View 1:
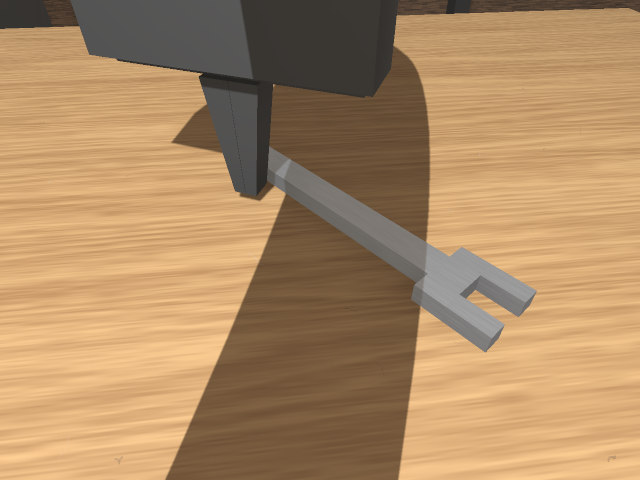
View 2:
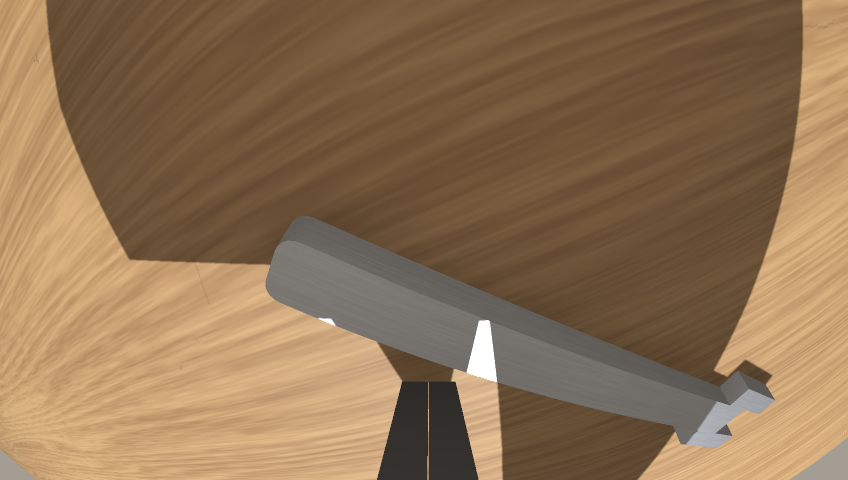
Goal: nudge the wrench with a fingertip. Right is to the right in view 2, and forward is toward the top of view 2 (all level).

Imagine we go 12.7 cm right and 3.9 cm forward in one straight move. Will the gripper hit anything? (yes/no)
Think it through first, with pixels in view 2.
Path of the gripper's tip: (428, 393) to (817, 269)
Height above the table: 0.6 cm to 0.6 cm
After 1.2 cm, a finger hits the wrench at (502, 382).
Answer: yes
